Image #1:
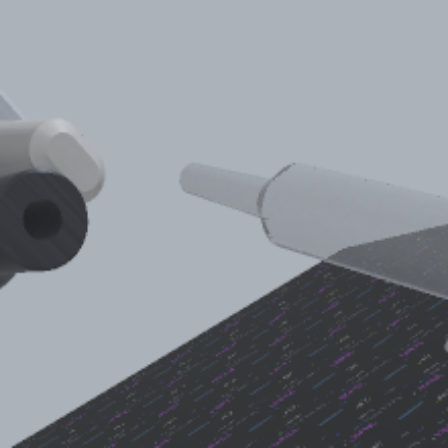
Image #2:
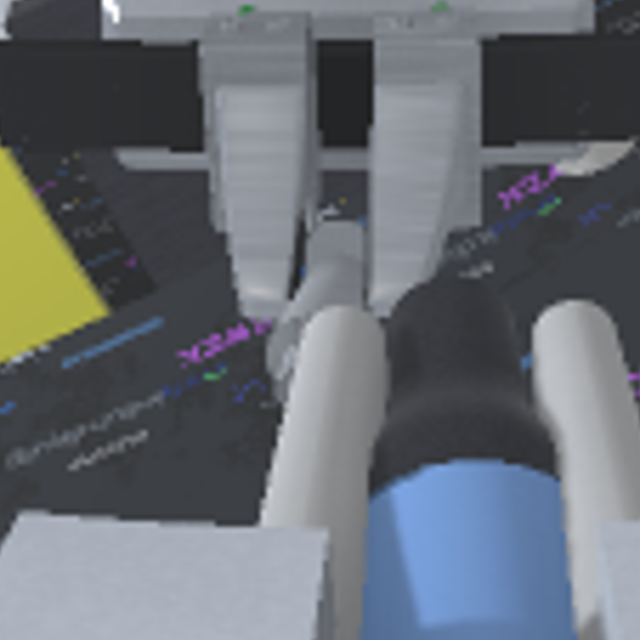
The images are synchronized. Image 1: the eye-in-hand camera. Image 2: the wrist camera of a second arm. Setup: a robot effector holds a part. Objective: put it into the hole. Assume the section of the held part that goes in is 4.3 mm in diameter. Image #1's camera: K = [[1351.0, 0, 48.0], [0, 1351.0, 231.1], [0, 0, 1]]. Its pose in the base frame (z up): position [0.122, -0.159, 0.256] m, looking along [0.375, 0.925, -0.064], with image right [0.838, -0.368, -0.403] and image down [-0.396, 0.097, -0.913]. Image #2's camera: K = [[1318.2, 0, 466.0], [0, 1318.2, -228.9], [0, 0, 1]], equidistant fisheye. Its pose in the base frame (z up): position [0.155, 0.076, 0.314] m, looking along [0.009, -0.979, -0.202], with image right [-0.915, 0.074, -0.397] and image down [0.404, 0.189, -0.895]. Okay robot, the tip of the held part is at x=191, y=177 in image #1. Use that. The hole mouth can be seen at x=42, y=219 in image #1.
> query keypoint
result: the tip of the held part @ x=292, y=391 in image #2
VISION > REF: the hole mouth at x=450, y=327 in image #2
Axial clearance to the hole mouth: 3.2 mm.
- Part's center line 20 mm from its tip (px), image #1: x=325, y=214
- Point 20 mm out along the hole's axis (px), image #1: x=123, y=207
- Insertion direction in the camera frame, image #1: [-0.39, 0.05, 0.92]
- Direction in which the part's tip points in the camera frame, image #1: [-0.59, -0.22, 0.78]
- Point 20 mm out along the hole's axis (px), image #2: x=442, y=225
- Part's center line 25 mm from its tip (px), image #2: x=315, y=338
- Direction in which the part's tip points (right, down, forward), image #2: [0.02, -0.22, -0.98]
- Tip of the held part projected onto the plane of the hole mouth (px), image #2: x=290, y=409
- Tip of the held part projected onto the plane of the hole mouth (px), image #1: x=177, y=180

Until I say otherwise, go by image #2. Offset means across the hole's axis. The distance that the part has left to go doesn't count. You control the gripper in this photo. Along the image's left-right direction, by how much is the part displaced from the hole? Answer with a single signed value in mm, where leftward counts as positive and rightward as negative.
+14 mm

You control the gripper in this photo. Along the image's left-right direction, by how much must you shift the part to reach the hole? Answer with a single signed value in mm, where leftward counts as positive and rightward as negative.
-14 mm

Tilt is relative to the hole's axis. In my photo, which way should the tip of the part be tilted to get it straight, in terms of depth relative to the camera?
Away from the camera

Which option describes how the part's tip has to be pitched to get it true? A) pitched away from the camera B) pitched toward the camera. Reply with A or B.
A

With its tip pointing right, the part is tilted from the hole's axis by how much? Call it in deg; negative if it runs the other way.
-2

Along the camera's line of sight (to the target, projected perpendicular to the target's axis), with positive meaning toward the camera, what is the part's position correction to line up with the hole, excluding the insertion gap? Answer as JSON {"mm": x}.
{"mm": 10}
